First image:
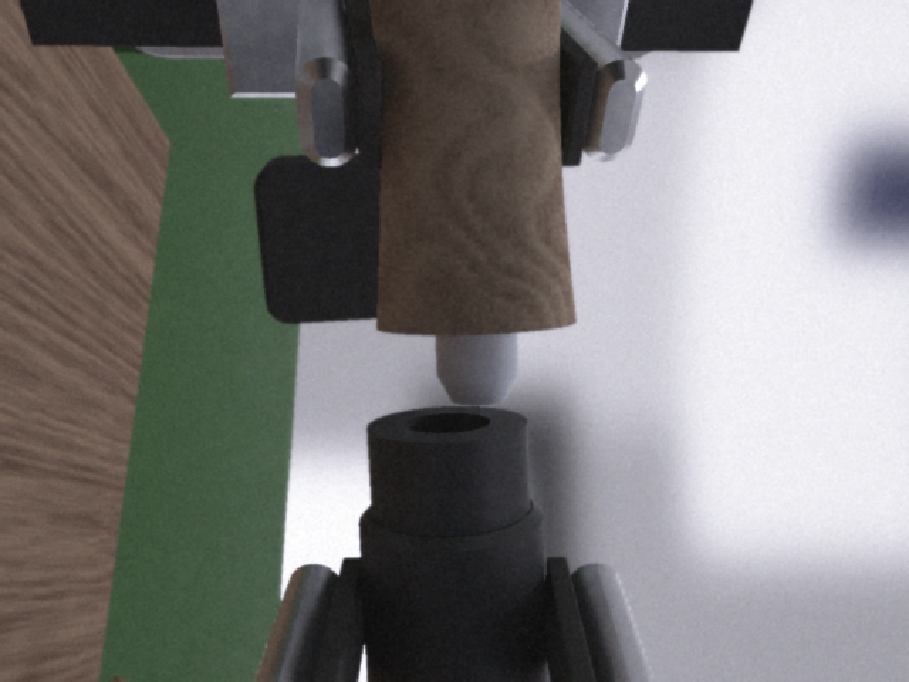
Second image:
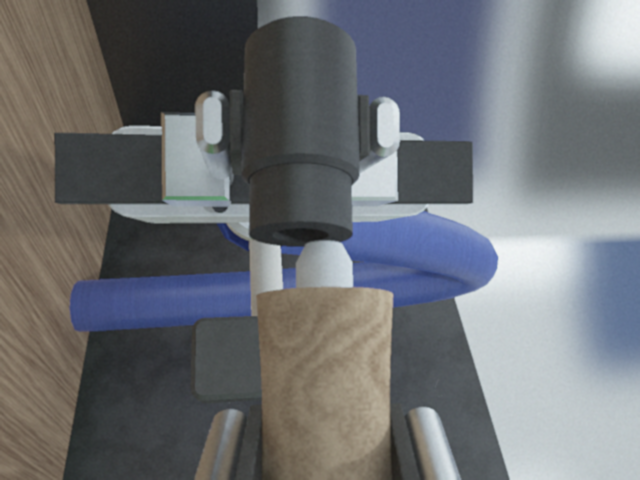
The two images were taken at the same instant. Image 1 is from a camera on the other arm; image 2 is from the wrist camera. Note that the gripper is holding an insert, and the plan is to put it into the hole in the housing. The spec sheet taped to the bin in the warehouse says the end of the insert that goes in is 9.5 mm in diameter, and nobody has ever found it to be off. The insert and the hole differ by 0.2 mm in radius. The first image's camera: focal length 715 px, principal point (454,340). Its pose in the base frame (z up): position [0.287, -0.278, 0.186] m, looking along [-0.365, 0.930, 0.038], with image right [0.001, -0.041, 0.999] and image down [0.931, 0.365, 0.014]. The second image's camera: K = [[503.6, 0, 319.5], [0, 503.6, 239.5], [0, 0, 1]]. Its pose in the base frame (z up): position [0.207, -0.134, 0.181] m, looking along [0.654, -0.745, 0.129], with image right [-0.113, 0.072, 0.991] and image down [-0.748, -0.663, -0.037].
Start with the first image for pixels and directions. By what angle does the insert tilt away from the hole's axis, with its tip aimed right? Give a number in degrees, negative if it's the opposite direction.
0
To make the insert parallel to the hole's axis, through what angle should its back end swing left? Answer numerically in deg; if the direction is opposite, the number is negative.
0
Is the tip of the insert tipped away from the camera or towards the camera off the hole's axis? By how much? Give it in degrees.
0°
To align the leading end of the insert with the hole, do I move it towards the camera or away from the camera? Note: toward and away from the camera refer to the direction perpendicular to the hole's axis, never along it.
Towards
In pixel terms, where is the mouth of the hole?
(447,422)
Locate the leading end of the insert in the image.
(478,399)
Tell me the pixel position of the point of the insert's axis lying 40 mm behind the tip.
(466,39)
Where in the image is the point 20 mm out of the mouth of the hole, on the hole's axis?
(440,244)
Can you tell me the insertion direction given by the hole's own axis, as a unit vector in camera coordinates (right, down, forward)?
[0.04, 0.99, 0.11]
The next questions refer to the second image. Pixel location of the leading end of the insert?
(323,245)
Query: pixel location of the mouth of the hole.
(301,235)
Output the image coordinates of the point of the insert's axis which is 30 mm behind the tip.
(326,431)
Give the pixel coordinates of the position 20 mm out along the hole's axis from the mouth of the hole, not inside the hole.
(301,352)
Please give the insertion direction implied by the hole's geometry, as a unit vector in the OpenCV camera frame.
[-0.01, -0.97, 0.24]
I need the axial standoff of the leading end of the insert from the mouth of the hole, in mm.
2.1 mm
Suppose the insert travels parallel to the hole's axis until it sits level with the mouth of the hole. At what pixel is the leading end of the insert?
(323,233)
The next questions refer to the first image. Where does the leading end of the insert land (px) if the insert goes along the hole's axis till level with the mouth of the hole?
(479,417)
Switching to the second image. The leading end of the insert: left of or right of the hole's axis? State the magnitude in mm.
Right, 3.9 mm
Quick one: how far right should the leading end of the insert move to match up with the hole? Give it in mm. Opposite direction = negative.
-3.9
